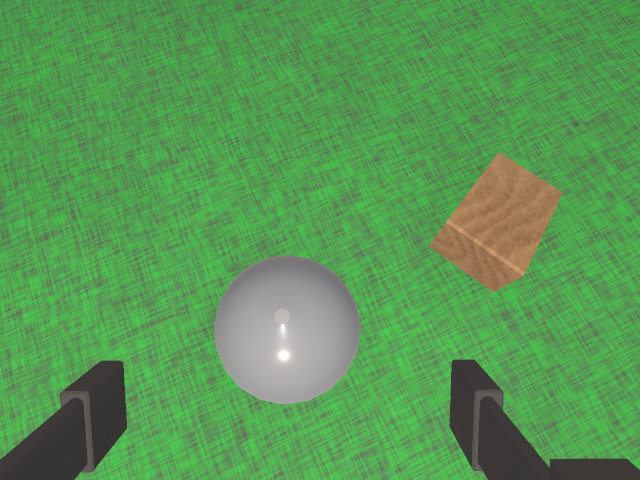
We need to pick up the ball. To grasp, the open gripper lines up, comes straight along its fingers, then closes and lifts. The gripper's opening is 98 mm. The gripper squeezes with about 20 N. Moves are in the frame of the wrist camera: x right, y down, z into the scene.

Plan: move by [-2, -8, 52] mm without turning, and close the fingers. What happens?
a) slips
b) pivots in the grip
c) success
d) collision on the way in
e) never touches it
c

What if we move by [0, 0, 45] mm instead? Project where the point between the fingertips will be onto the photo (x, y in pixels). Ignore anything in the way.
[295, 356]

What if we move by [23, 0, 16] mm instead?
[359, 378]

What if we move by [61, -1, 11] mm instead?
[477, 378]

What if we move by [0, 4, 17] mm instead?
[291, 390]
